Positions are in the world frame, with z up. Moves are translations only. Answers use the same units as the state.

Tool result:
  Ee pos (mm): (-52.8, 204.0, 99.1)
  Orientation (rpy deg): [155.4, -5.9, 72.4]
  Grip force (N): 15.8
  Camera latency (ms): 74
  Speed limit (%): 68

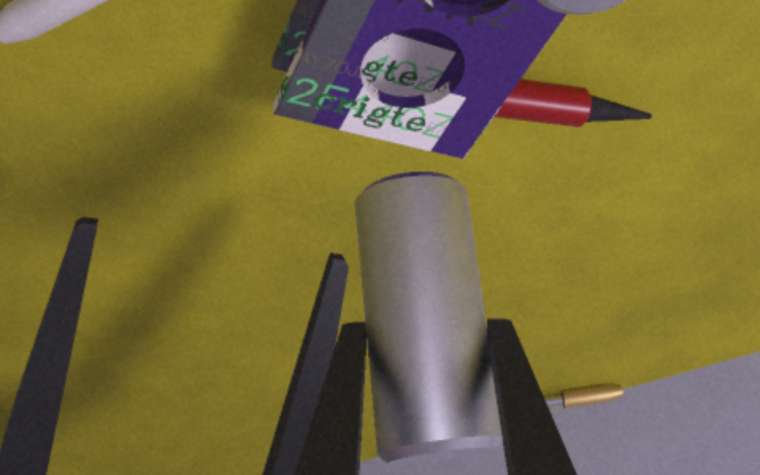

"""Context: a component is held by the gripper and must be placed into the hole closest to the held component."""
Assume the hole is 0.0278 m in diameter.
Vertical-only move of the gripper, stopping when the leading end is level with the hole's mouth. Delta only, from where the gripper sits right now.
(0.0, 0.0, -38.2)
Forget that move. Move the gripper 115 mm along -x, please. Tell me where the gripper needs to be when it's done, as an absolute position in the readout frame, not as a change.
(-167.8, 204.0, 99.1)
